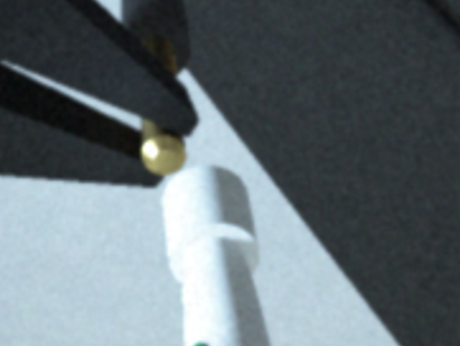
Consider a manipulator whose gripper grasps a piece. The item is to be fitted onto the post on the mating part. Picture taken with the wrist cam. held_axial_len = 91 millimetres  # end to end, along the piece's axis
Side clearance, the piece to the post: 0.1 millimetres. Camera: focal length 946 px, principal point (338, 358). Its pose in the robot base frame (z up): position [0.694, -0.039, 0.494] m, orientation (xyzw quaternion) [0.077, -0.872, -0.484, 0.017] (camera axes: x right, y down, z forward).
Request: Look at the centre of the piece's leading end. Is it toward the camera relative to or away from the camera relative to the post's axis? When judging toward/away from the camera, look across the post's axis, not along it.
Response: Away
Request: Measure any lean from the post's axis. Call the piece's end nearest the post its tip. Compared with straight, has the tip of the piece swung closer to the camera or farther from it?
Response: closer
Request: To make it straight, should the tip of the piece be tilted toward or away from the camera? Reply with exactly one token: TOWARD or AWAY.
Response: AWAY
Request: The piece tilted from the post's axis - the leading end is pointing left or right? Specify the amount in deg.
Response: 1 deg left
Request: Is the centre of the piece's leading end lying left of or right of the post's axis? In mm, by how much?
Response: 6.6 mm right
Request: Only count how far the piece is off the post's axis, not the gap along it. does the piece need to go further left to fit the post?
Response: yes
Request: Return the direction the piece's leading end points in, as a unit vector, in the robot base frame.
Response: [0.20, 0.21, -0.96]
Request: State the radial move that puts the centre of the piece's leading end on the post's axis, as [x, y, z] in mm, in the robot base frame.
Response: [7.5, -5.6, -0.8]
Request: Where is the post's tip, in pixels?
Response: (165, 160)
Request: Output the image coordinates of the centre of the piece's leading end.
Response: (206, 199)
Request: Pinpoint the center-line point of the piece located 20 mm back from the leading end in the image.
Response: (217, 272)
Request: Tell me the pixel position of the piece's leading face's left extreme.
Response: (164, 203)
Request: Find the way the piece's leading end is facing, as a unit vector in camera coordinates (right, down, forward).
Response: [-0.18, -0.73, 0.66]
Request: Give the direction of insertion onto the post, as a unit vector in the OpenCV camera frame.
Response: [-0.18, -0.62, 0.77]
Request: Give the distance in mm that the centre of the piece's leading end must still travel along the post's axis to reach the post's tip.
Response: 3.5 mm
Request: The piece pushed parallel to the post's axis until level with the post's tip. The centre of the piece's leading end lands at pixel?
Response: (205, 190)
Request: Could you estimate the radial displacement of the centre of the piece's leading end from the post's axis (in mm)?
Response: 9.4
